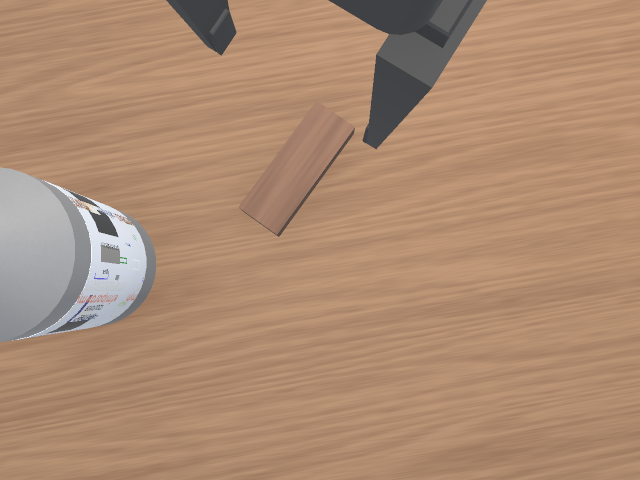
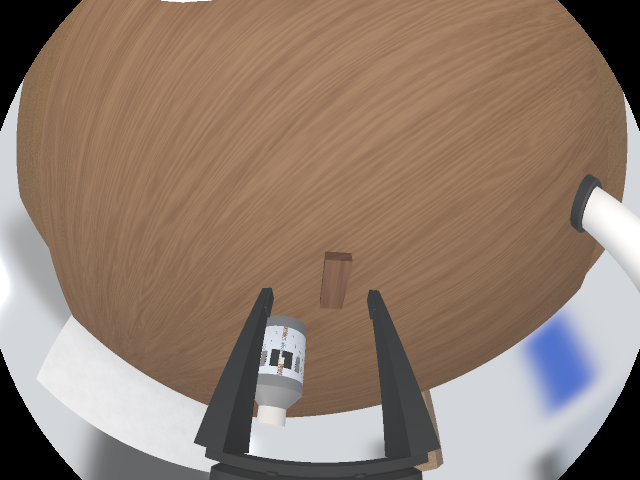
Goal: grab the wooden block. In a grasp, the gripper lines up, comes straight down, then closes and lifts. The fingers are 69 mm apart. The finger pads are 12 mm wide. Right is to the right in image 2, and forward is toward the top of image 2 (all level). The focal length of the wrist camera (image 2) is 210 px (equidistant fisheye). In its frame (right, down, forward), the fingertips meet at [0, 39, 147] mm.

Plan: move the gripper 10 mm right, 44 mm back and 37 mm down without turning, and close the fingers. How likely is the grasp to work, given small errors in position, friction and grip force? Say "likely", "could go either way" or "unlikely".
likely
